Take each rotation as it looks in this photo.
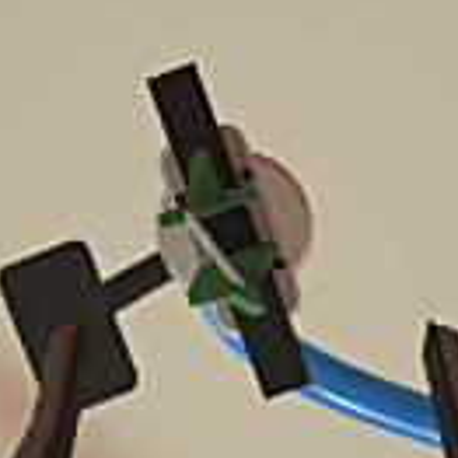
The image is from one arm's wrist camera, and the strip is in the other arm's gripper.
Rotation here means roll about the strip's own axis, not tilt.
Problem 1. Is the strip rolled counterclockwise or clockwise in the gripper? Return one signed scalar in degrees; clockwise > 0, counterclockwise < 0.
-16
